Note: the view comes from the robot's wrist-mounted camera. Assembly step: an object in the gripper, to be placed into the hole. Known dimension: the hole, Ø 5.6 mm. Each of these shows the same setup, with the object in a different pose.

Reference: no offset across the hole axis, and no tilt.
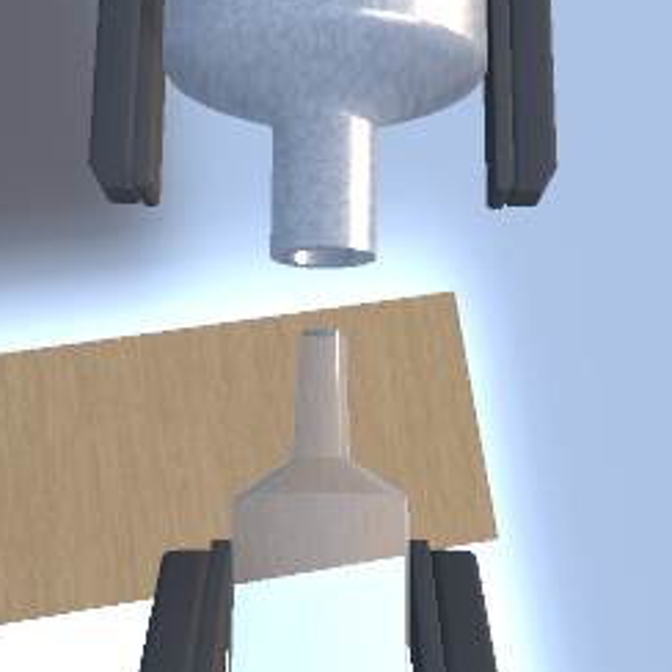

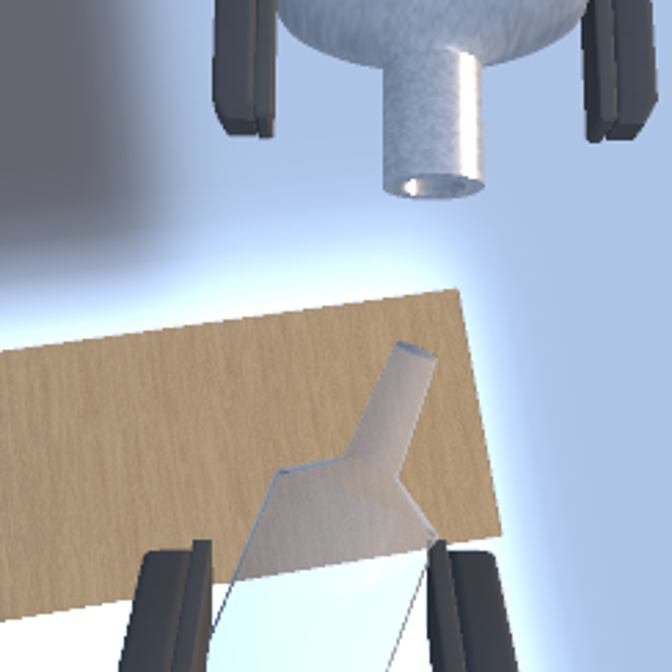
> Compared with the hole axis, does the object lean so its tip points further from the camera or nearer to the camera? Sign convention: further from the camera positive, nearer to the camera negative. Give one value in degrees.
2.8
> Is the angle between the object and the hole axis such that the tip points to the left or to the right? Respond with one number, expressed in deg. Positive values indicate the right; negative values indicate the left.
21.5
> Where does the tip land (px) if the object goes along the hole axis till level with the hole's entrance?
[415, 178]
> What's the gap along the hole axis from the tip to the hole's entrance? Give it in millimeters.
15 mm

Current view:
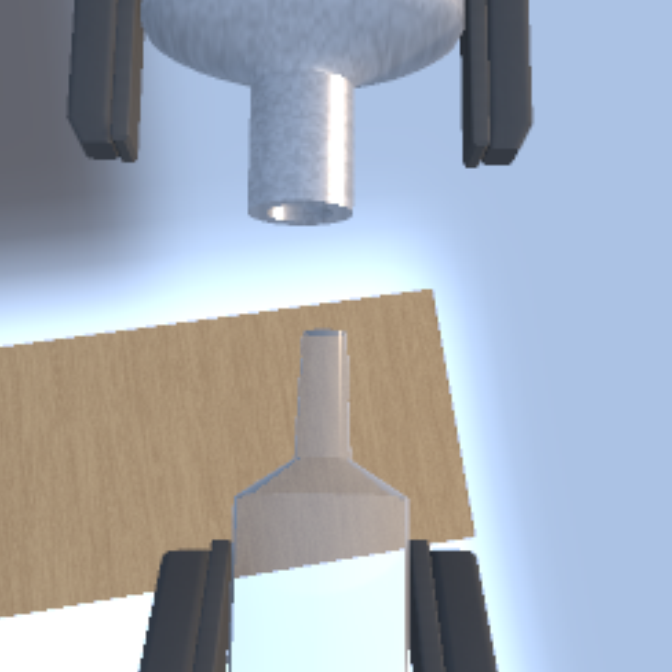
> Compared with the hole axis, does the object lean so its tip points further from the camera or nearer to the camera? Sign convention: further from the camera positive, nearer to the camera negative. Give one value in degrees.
-0.2
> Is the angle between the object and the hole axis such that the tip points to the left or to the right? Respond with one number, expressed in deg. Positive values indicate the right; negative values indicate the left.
0.5
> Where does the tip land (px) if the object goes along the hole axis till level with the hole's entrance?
[326, 214]
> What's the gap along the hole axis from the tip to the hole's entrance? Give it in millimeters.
10 mm

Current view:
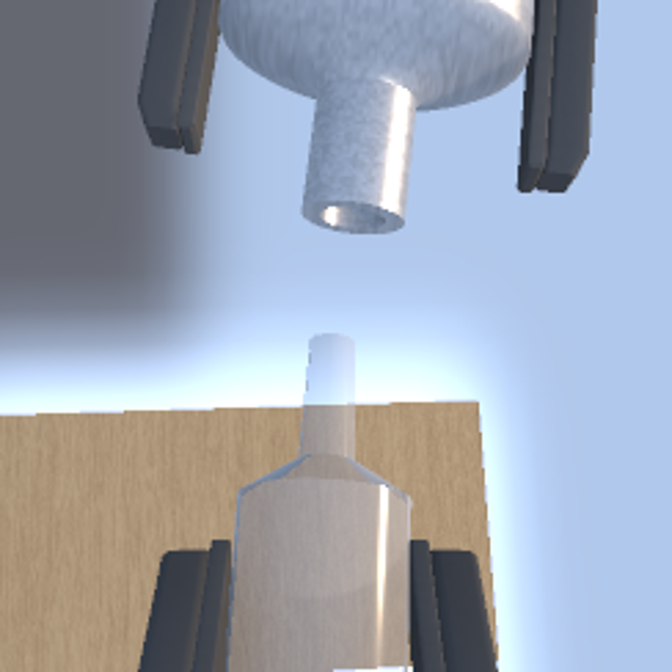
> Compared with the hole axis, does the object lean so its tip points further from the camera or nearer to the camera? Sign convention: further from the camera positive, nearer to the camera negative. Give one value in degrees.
4.9
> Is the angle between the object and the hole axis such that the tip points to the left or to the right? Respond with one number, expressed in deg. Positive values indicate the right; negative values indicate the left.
-3.9
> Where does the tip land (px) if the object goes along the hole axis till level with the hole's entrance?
[346, 224]
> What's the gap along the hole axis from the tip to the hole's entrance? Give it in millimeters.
10 mm

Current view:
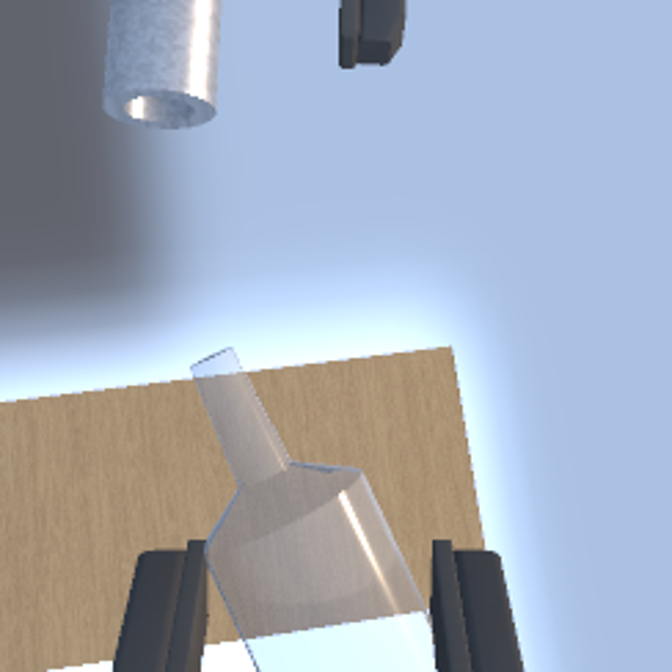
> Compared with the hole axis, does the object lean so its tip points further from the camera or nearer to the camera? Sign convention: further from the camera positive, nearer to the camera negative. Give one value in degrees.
-13.9
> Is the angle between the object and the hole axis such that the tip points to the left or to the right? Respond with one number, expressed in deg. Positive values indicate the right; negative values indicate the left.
-28.2
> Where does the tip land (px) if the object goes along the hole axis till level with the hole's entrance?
[222, 135]
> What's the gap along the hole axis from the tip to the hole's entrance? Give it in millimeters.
19 mm
